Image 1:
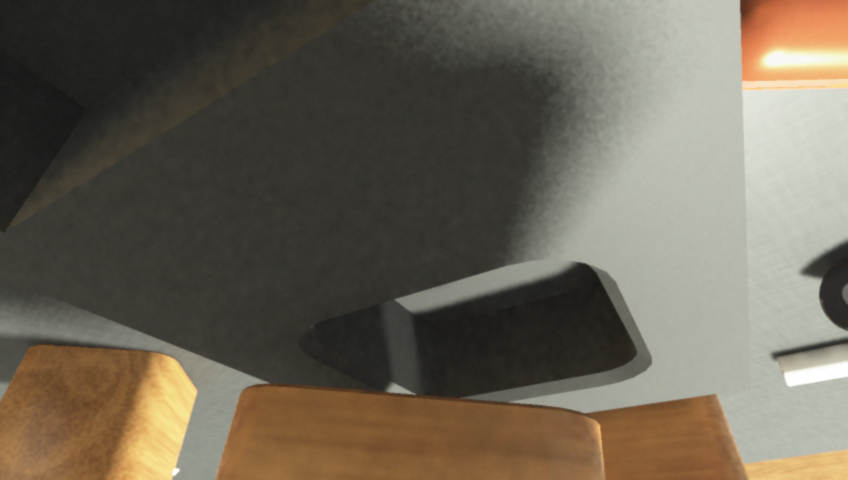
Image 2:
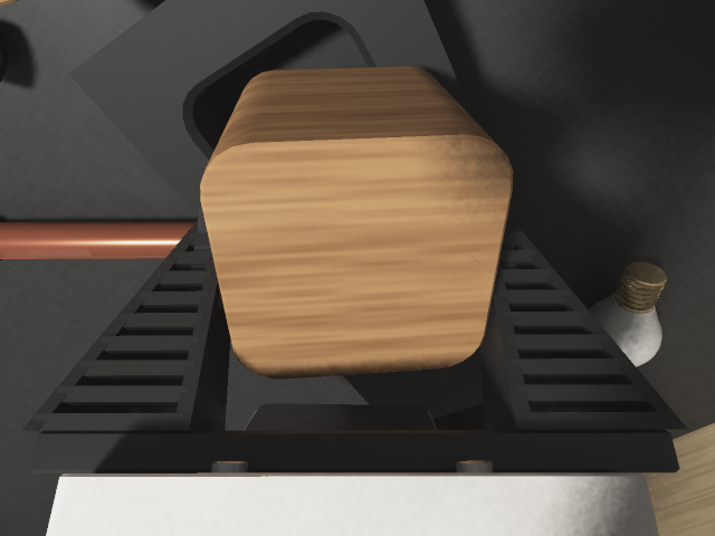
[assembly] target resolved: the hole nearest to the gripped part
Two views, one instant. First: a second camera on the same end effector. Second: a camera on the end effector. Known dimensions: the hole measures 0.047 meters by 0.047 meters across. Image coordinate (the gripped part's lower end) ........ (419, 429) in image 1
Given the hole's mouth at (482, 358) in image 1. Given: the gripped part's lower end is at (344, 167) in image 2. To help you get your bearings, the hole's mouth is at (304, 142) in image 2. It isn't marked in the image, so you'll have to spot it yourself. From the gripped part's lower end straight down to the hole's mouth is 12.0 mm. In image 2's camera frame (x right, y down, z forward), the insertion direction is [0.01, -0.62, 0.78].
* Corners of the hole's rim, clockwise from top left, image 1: (286, 338), (582, 253), (648, 374), (432, 412)
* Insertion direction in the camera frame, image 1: [0.00, -0.81, 0.59]
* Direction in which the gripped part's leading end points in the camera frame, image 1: [0.09, -0.85, 0.53]
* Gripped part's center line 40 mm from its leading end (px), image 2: (357, 254)
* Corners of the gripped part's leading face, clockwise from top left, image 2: (237, 73), (442, 67), (428, 241), (263, 249)
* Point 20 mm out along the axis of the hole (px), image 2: (295, 178)
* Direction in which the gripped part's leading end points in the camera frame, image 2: [-0.08, -0.56, 0.82]
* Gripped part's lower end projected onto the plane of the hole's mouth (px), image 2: (346, 146)
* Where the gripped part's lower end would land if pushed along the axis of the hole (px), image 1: (420, 356)

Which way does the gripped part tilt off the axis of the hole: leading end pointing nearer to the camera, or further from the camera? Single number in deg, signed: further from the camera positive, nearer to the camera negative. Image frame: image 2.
5

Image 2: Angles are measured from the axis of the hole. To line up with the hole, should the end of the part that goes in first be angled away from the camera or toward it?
toward

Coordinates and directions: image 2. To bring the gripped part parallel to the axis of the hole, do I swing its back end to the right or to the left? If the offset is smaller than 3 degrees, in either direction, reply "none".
Left

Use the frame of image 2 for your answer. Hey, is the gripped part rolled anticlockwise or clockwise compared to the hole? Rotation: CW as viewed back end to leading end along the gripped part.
Clockwise

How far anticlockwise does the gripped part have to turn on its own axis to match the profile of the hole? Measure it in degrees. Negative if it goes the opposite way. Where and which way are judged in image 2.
29

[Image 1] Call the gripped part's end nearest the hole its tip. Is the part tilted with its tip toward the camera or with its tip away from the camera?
It's tilted 4° with its tip toward the camera.

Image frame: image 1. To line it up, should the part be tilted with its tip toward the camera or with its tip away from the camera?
Tilt it 4° with its tip away from the camera.
